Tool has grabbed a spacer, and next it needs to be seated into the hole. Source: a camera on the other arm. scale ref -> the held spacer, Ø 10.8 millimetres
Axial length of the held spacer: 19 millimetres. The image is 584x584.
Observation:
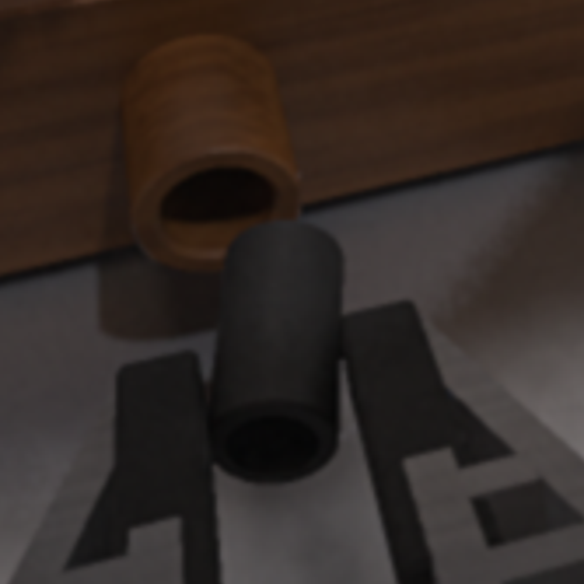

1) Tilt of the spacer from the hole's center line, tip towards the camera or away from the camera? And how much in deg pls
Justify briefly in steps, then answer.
If it were straight, the spacer would be seen about 47° from end-on
It's seen about 48° from end-on
Its rear end leans 48 - 47 = 1° away from the camera, so its tip points towards the camera
=> Towards, 1 degree
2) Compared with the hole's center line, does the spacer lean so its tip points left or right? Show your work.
Tip at (284, 262)
10 mm back along its center line: (278, 353)
If it were straight, that would be at (302, 348)
The difference has a component of 23.9 px left
At about 12.06 px/mm, that's 23.9 / 12.06 = 2.0 mm
Its rear end leans asin(2.0 / 10) = 12° that way, so its tip points right
=> Right
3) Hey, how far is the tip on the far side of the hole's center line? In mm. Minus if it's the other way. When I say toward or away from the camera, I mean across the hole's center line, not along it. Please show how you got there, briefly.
Tip at (284, 262), hole at (218, 213)
Gap along the axis ≈ 12.2 mm
Pushed straight in, it lands at (265, 168)
Its miss has a component of 32.9 px towards the camera
Scale that way ≈ 7.44 px/mm
Offset = 32.9 / 7.44 = 4.4 mm
=> -4.4
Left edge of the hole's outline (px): (160, 226)
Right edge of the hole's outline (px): (275, 199)
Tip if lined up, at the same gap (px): (234, 308)
